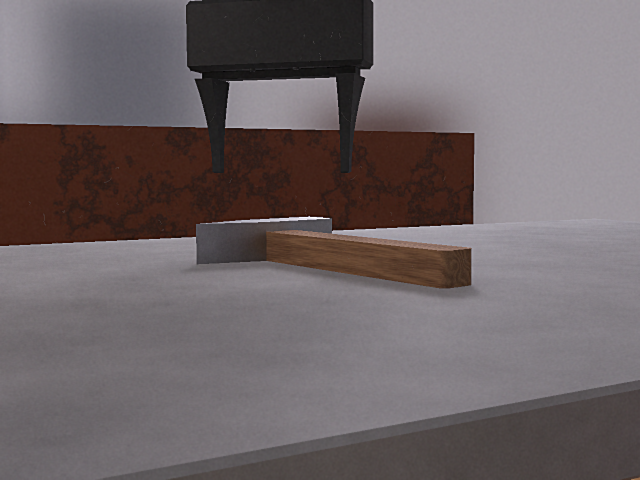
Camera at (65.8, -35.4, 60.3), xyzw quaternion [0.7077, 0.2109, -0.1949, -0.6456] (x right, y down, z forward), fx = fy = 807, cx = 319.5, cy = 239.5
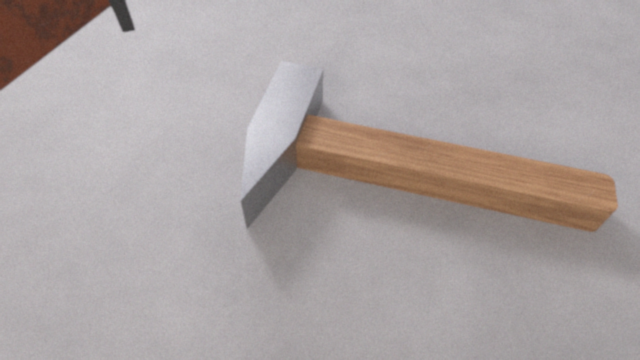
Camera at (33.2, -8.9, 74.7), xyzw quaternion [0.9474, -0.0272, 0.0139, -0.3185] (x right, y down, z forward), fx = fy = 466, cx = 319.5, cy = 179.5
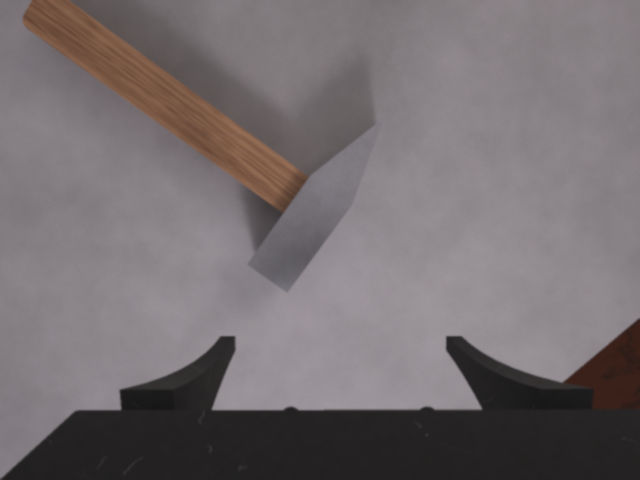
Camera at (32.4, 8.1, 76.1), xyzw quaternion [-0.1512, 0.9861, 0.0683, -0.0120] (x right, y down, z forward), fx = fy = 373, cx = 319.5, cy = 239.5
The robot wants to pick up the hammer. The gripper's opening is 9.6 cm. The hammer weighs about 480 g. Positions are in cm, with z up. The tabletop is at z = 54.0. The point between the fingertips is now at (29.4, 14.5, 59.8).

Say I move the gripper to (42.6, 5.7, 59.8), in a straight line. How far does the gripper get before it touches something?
All the way
